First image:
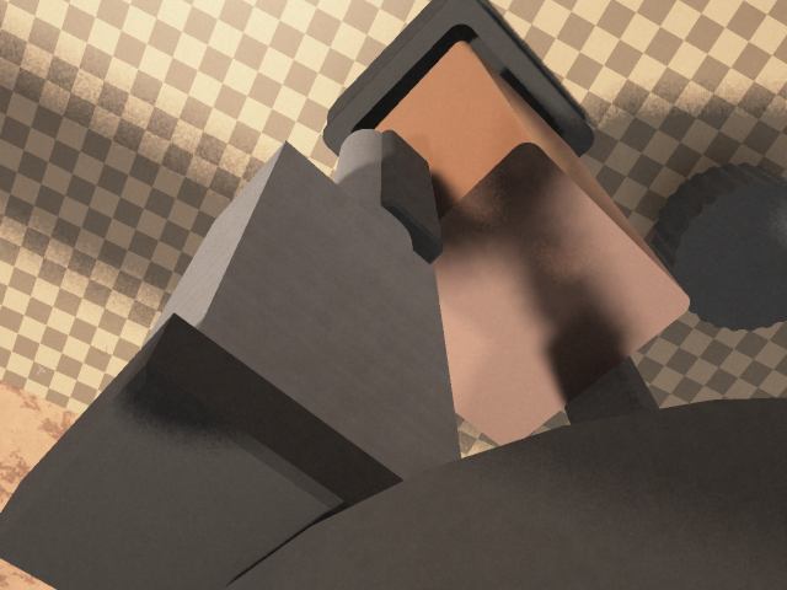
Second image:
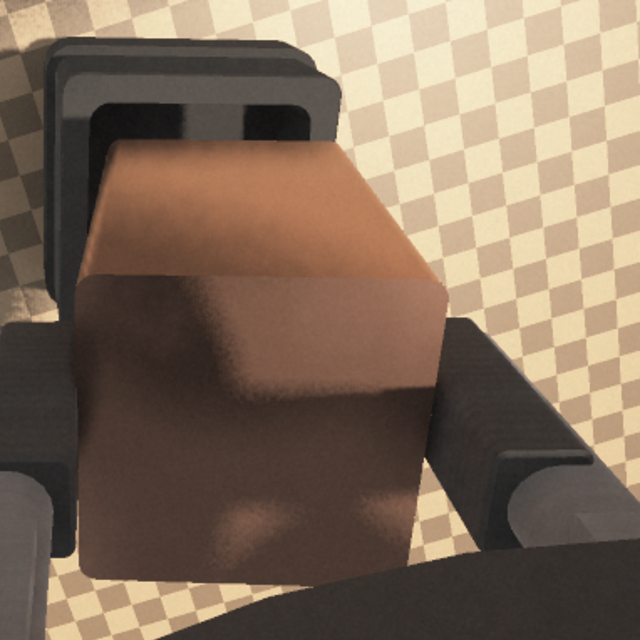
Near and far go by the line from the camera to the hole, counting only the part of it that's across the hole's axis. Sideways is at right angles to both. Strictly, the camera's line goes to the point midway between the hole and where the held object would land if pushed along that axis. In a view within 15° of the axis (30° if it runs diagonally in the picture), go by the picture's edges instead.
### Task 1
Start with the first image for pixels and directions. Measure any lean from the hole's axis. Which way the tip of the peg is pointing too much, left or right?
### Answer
It points too much to the left.

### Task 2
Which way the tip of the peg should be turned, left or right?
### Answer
It should be turned to the right.

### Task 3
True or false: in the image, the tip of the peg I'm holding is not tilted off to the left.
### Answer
False

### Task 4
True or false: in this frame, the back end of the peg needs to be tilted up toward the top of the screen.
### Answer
True

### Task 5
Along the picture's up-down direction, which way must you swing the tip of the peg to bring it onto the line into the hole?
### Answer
Downward

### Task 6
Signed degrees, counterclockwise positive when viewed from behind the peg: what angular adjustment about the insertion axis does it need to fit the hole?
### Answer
-2

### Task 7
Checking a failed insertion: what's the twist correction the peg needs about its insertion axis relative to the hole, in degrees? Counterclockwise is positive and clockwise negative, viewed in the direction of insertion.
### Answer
-2°
